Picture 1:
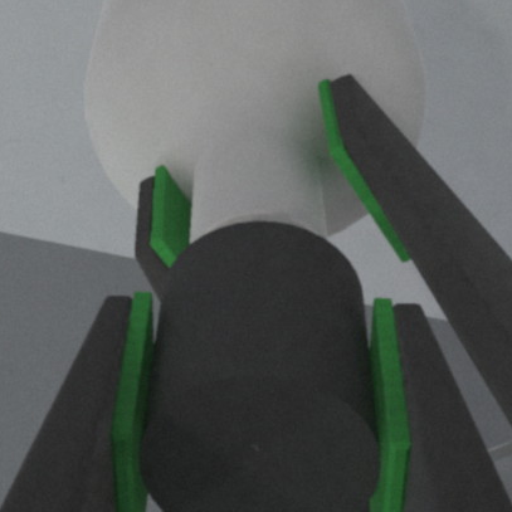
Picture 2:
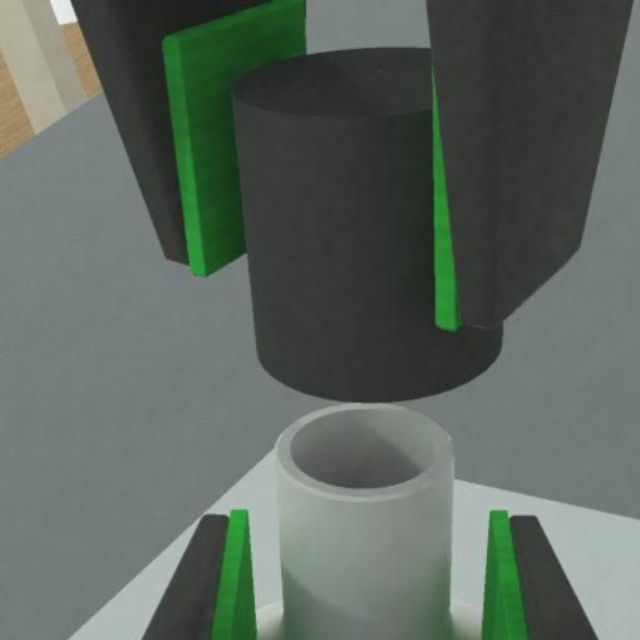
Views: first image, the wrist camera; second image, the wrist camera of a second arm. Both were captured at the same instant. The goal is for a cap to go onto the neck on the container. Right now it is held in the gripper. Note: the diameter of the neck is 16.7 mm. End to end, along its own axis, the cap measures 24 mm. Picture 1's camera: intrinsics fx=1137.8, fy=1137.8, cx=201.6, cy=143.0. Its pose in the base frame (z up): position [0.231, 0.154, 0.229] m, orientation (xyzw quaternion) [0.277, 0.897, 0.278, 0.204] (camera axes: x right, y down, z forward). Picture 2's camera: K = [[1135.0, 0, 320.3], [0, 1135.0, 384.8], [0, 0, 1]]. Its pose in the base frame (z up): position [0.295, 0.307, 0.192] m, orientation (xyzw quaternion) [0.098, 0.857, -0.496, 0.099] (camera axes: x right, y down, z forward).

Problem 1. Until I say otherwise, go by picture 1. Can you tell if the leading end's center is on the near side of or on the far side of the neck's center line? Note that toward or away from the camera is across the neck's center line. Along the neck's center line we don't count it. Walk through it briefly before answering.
Picture 1: leading end at (262, 302), neck at (259, 270)
Picture 2: leading end at (378, 344), neck at (363, 446)
Let g be the gap along the axis, d the offset away from picture 1's camera, and s the offset to the right in picture 1
s ≈ 0.2 mm
In picture 1 it looks 3.5 mm out along the axis: 0.6 g + 0.8 d = 3.5
In picture 2 it looks 9.1 mm out along the axis: 0.84 g - 0.47 d - 0.27 s = 9.1
Solving: g = 9.4 mm, d = -2.7 mm
So: Near side

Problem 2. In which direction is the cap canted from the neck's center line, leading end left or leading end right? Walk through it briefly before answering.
Leading end at (262, 302)
20 mm back along its center line: (259, 437)
If it were straight, that would be at (266, 436)
The difference has a component of 6.5 px left
At about 10.71 px/mm, that's 6.5 / 10.71 = 0.6 mm
Its tail end leans asin(0.6 / 20) = 2° that way, so its leading end points right
So: Right

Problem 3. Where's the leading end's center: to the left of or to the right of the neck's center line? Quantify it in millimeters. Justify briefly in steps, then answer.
Leading end at (262, 302), neck at (259, 270)
Gap along the axis ≈ 9.4 mm
Pushed straight on, it lands at (260, 251)
Its miss has a component of 1.6 px right
Scale that way ≈ 8.61 px/mm
Offset = 1.6 / 8.61 = 0.2 mm
So: 0.2 mm right

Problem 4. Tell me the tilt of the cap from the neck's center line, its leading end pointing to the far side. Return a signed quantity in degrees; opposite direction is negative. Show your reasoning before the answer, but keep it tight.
If it were straight, the cap would be seen about 38° from end-on
It's seen about 39° from end-on
Its tail end leans 39 - 38 = 1° to the far side, so its leading end points to the near side
So: -1
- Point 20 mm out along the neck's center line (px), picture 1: (262, 388)
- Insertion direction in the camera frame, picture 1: [0.03, -0.50, 0.86]
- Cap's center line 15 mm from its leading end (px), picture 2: (372, 183)
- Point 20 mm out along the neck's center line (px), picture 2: (360, 244)
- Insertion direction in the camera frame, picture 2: [0.03, 0.87, 0.49]
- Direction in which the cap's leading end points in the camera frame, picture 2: [0.06, 0.88, 0.48]
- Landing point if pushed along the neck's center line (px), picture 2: (379, 433)

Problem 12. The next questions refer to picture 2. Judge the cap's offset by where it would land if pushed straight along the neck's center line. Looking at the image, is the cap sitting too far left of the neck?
No

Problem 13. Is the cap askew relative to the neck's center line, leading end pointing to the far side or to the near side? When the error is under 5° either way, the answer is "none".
none

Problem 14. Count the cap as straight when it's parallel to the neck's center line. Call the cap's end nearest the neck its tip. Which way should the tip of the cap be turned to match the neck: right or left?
Left
